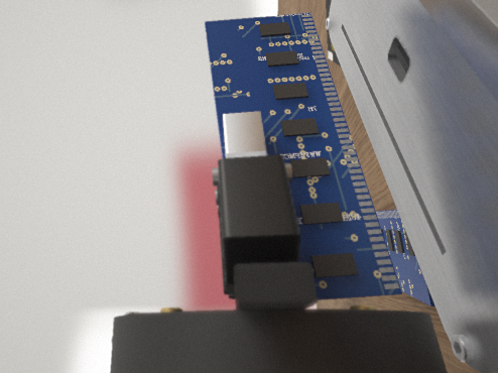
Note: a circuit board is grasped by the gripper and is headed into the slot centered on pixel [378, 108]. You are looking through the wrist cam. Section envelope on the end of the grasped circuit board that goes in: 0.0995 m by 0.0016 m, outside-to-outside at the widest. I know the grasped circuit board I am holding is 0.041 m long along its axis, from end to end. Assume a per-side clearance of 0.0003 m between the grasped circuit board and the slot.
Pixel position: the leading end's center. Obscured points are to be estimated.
(346, 126)
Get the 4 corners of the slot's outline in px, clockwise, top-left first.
(343, 26), (442, 243), (438, 247), (342, 30)
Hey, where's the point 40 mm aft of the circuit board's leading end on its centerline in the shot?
(221, 136)
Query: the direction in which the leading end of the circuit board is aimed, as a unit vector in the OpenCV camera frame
[1.00, -0.08, -0.02]
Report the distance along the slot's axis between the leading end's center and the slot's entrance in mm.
11.6 mm
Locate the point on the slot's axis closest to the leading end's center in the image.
(341, 109)
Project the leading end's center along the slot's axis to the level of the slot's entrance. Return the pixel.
(385, 124)
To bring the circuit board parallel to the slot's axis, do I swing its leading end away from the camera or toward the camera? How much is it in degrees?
toward, 6°
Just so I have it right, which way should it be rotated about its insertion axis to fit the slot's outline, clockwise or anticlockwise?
Anticlockwise
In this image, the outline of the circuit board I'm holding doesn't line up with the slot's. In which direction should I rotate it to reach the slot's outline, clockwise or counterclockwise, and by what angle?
Counterclockwise, 14°.
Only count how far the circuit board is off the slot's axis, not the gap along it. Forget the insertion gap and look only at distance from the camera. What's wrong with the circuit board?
Too close to the camera.
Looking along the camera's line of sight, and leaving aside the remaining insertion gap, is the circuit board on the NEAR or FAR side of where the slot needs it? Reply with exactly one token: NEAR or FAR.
NEAR
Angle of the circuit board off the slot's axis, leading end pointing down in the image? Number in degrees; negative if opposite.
-2
